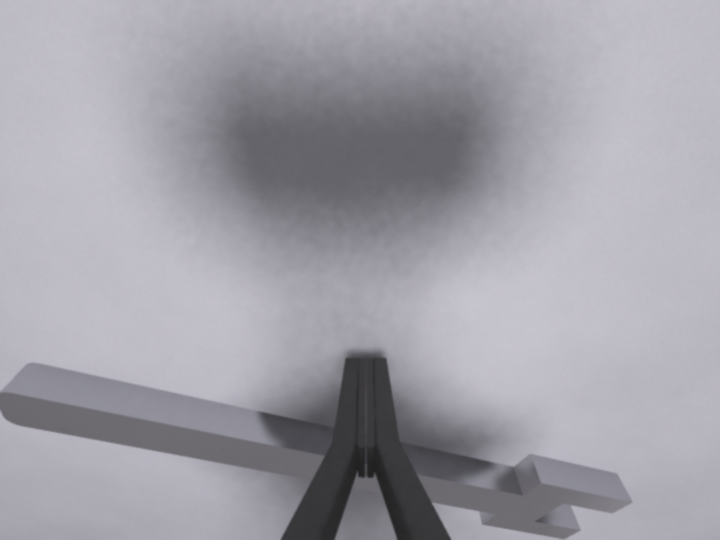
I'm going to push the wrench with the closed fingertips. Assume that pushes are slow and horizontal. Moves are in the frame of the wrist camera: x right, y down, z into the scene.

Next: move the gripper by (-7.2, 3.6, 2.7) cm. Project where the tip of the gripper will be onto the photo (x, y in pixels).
(179, 447)

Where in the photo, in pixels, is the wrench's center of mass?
(373, 464)

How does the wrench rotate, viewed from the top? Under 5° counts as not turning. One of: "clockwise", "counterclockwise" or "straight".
counterclockwise

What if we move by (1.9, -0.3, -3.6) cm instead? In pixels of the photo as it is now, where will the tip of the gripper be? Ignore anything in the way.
(458, 410)

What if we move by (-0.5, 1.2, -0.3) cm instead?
(350, 416)

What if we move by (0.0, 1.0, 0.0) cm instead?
(365, 405)
